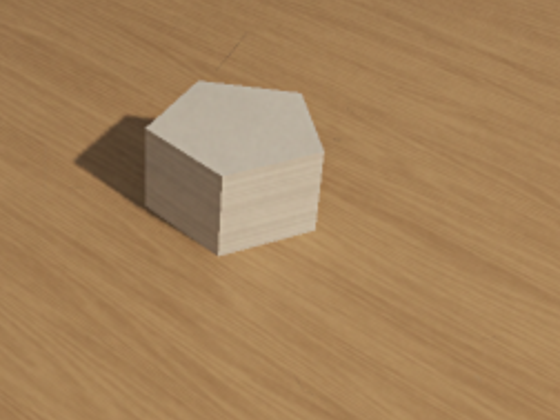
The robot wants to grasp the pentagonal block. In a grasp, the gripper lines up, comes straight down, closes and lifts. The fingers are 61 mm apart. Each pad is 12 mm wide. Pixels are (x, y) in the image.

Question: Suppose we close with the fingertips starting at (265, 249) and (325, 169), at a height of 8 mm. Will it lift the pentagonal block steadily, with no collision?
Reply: No
